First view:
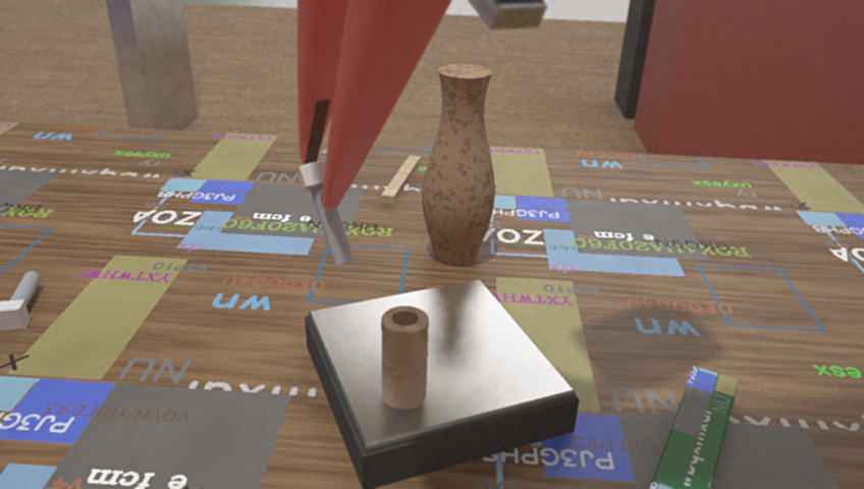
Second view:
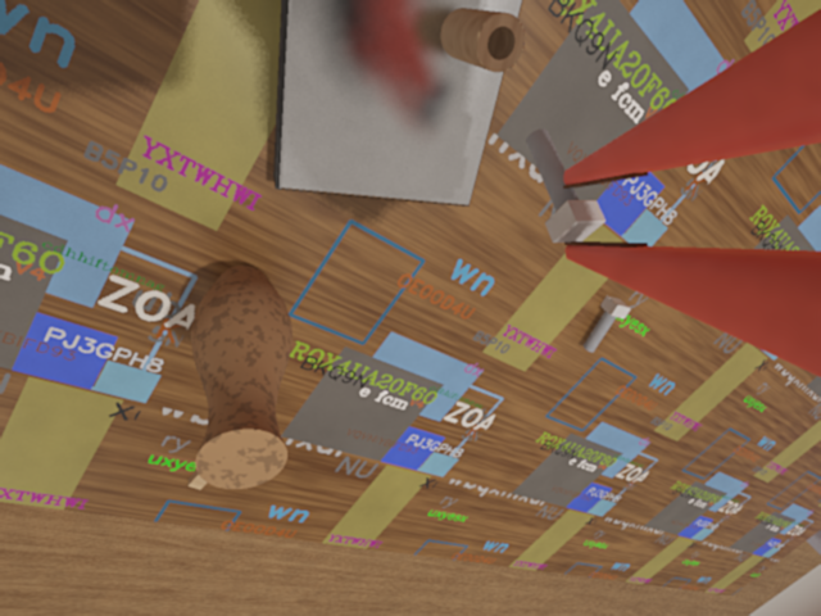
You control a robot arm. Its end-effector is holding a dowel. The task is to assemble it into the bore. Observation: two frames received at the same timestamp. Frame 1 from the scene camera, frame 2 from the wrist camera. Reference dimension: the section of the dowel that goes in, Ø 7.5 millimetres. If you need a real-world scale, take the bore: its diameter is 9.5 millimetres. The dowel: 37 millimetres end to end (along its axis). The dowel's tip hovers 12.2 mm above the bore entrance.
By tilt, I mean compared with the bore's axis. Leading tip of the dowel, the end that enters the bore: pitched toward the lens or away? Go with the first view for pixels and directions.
Toward the lens
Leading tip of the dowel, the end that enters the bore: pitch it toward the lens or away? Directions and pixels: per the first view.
Away
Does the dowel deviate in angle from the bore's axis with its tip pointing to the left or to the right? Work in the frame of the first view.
Right
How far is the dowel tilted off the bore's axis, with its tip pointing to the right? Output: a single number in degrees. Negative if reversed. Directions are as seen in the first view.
16.9
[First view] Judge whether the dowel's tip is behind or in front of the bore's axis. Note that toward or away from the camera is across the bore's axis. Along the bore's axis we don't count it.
Behind
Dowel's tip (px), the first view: (344, 262)
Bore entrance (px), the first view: (405, 318)
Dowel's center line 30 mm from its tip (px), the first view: (319, 184)
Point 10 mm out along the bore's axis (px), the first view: (405, 294)
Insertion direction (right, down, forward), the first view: [-0.03, 0.88, 0.48]
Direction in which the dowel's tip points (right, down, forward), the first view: [0.30, 0.95, 0.01]
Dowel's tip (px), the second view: (537, 136)
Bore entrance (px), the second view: (501, 43)
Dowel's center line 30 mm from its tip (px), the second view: (570, 212)
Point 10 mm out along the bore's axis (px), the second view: (515, 46)
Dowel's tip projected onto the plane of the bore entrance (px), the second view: (520, 128)
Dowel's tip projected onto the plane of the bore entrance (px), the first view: (345, 290)
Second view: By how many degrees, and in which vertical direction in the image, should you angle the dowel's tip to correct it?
31.0° down
